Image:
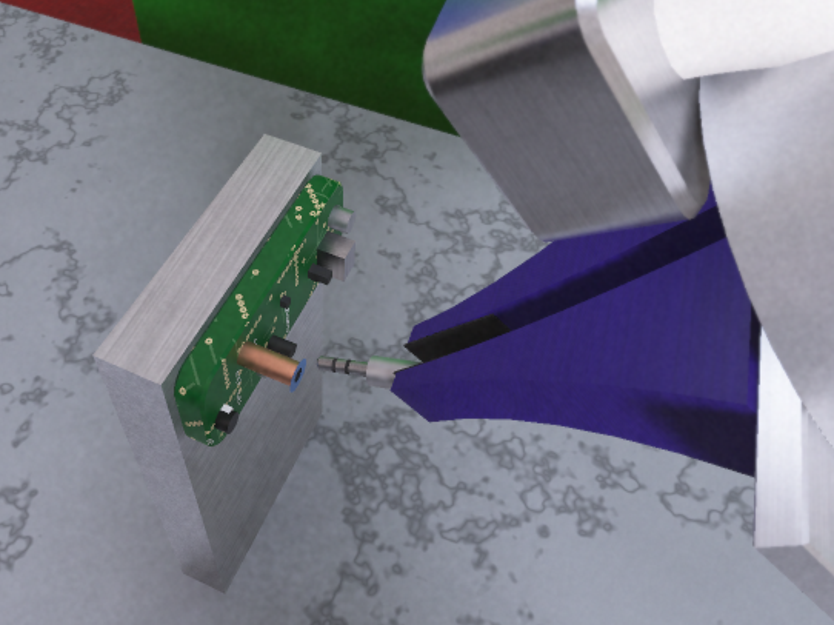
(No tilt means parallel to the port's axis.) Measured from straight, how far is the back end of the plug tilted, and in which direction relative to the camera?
12°, toward the camera
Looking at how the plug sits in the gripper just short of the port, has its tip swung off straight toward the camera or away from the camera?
Its tip has swung 12° away from the camera.
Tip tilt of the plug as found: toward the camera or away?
As found, the tip is tilted 12° away from the camera.
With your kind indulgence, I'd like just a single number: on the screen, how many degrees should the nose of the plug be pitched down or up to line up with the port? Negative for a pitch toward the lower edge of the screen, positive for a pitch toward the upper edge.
+12°
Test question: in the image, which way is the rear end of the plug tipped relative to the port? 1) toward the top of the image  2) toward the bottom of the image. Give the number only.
1
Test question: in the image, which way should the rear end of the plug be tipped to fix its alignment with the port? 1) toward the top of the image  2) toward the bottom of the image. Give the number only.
2
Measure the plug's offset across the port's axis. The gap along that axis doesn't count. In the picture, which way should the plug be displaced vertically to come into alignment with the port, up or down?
Down
